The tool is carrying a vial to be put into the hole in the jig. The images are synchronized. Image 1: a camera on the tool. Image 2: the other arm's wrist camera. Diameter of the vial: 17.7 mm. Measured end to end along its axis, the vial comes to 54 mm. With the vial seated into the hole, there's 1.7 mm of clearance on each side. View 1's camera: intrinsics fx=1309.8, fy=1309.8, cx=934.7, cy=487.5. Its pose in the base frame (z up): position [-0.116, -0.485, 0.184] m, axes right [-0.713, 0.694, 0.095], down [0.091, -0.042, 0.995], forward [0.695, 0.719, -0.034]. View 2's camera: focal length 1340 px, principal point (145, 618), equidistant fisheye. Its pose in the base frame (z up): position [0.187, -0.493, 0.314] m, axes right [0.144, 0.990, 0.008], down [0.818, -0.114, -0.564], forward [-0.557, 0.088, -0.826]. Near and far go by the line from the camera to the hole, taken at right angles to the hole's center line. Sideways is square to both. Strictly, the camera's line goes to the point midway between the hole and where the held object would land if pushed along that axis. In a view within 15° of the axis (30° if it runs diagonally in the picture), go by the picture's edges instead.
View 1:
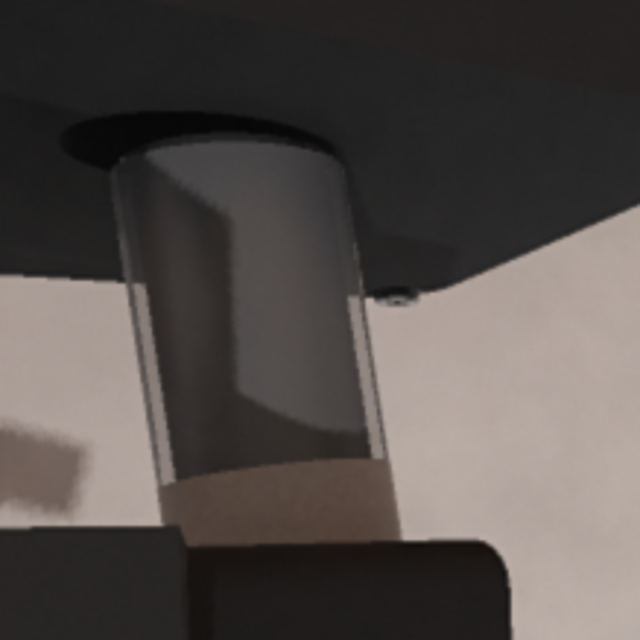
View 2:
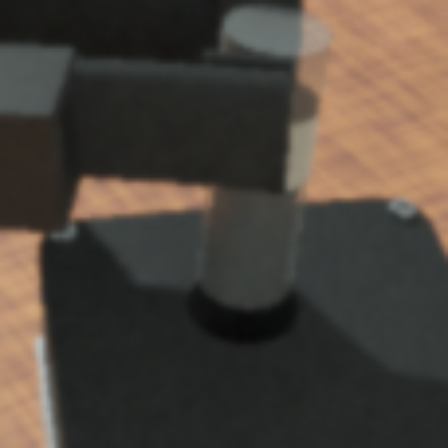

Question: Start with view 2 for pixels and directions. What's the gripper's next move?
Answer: Swing the vial's tail end 3° to the left and 3° nearer to the camera, pivoting on its tip. Shift the vial 4.1 mm nearer to the camera. Then guide it straight in.
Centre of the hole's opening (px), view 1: (204, 151)
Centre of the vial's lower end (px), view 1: (229, 164)
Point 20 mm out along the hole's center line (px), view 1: (221, 380)
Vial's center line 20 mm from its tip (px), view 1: (265, 396)
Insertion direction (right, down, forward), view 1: [-0.09, -0.99, 0.03]
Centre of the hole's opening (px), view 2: (243, 305)
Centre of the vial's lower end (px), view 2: (243, 282)
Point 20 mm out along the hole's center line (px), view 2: (250, 221)
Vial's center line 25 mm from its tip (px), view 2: (258, 172)
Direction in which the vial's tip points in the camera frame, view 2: [-0.06, 0.60, 0.80]
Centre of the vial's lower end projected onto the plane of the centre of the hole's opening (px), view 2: (242, 290)
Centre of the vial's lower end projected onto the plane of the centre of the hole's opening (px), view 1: (227, 139)

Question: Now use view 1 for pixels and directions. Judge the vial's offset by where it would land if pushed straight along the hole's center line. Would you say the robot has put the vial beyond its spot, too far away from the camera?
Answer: No

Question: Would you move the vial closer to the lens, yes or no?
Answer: No
